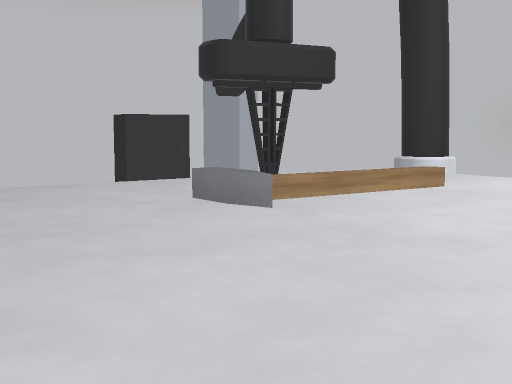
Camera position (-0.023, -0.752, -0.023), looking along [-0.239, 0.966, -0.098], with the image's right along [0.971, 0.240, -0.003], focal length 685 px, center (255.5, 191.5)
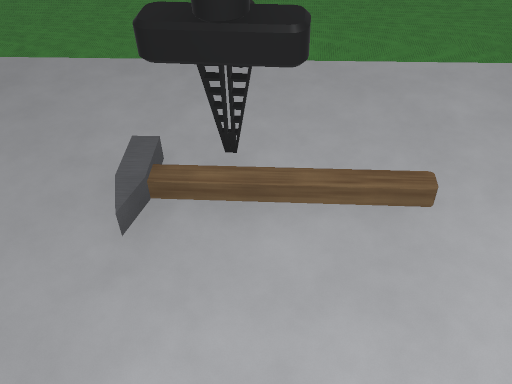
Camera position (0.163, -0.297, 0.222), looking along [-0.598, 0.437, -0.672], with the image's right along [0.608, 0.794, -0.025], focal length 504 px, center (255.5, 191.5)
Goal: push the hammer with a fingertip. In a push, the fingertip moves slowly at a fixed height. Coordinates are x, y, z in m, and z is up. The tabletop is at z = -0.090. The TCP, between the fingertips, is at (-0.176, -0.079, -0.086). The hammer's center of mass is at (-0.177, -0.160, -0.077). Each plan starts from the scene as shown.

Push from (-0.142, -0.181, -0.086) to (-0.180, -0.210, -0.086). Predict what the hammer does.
It slides, and turns clockwise by about 30° (seen from above).

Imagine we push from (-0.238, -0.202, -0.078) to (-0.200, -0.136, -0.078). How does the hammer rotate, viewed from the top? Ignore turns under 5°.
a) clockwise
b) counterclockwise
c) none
a

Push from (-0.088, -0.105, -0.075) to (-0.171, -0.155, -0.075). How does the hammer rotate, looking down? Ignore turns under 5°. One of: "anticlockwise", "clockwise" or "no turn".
anticlockwise

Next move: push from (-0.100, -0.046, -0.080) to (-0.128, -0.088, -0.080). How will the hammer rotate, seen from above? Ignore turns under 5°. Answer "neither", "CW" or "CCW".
neither

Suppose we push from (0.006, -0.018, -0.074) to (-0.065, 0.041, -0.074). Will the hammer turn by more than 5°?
Yes.

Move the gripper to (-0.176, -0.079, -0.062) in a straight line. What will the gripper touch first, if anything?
Nothing
